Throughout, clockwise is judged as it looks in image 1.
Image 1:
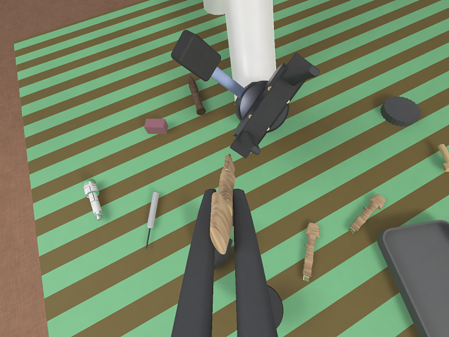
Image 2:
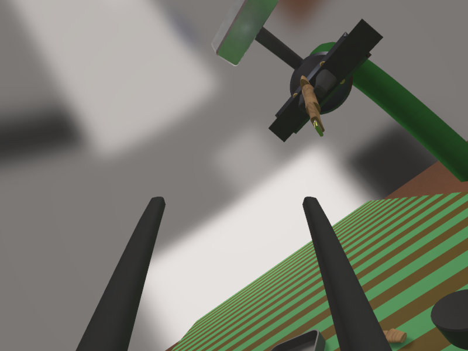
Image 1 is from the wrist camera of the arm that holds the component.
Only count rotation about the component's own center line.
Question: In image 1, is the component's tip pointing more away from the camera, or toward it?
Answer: Away

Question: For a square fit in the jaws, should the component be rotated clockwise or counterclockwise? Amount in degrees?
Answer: Clockwise, 18.3 degrees

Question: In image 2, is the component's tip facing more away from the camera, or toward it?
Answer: Toward

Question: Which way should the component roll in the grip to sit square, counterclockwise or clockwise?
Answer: Clockwise
